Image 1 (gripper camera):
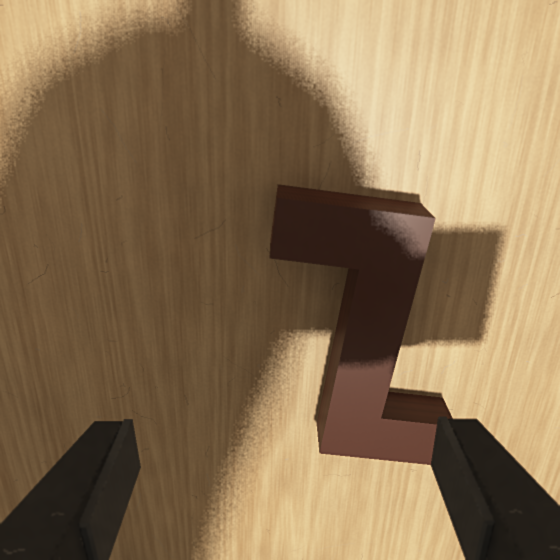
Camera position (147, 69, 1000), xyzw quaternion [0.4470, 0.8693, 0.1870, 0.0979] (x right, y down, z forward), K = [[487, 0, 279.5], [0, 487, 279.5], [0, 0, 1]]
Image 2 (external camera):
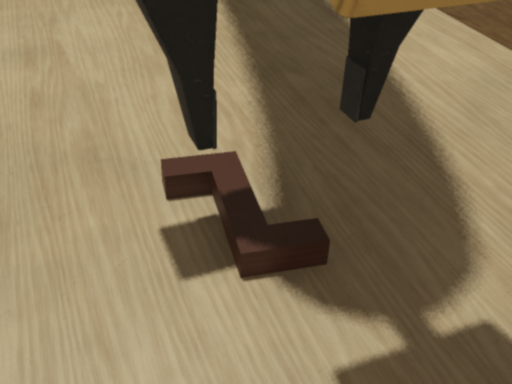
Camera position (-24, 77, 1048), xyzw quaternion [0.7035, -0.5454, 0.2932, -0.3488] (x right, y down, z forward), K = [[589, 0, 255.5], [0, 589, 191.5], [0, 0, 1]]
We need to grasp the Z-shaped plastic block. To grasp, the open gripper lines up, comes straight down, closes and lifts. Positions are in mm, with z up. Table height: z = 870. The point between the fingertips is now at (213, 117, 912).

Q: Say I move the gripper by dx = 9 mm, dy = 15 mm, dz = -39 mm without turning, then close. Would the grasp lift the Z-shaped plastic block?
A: No.

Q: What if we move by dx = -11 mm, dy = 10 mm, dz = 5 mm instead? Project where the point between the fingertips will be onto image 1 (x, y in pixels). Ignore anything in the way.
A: (350, 448)
